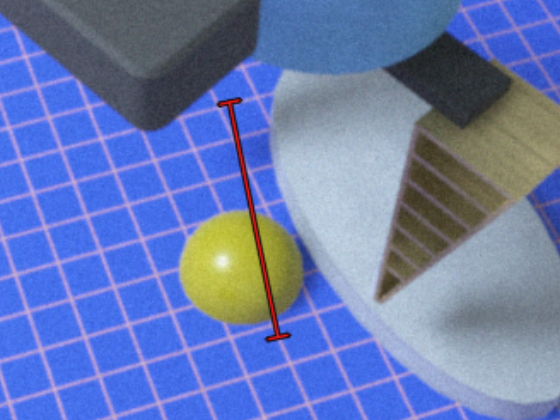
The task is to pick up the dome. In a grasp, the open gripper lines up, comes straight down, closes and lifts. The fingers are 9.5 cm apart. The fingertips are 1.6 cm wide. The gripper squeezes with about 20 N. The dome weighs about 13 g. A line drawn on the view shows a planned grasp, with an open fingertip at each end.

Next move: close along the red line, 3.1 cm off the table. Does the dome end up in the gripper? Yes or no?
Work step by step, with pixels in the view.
Open fingertips: (229, 102) and (278, 337)
Way in: clear.
Between the pads: nothing. They close 1.0 cm short of it.
Answer: No
